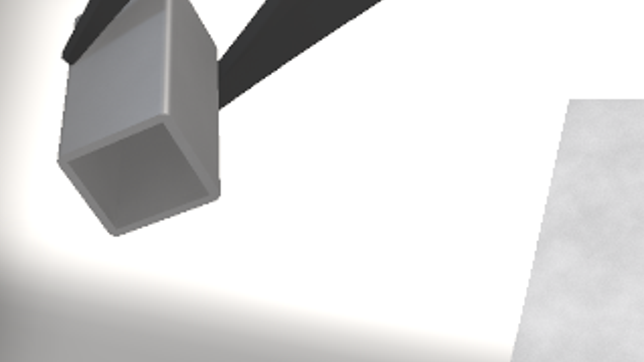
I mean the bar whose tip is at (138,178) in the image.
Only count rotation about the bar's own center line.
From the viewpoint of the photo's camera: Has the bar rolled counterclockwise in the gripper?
No
